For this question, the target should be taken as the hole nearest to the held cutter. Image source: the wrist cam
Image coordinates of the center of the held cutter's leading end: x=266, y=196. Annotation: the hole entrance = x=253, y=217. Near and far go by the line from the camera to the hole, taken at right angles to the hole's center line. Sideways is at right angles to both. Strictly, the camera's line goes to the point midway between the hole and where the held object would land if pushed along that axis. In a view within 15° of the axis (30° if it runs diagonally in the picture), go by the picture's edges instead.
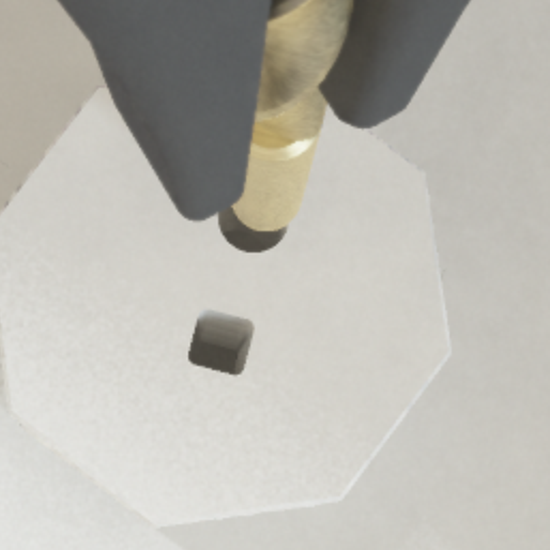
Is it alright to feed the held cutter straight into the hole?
No. Tilt the held cutter's top 3° right and 8° away from the camera, pivoting on its lower end. Move the held cutter 0.6 mm left and 0.9 mm towards the camera. Then slide it straight in.

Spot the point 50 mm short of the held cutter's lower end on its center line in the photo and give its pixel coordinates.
x=277, y=79

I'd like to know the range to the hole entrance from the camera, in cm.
15.1 cm

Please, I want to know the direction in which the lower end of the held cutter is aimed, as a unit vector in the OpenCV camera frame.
[0.09, -0.08, 0.99]

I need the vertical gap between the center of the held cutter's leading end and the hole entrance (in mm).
6.8 mm

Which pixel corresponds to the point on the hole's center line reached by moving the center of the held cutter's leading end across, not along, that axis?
x=259, y=201

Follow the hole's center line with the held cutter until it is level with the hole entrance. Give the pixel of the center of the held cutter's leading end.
x=260, y=212
